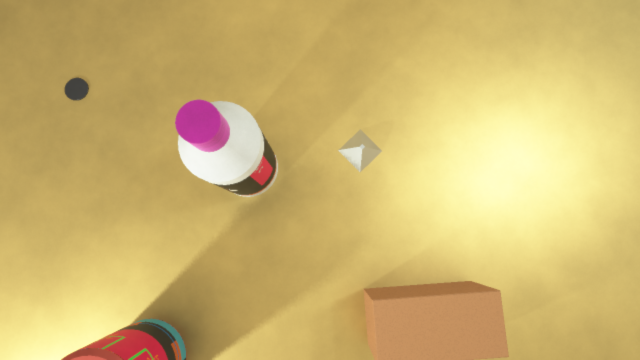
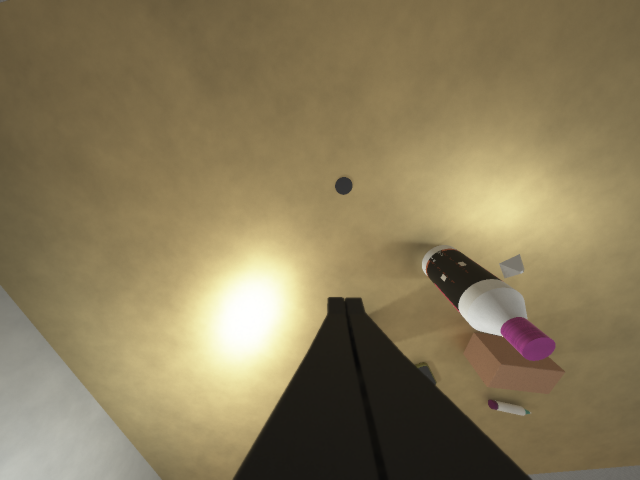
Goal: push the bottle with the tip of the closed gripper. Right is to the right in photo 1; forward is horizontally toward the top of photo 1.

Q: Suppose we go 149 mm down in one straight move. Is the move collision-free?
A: Yes.
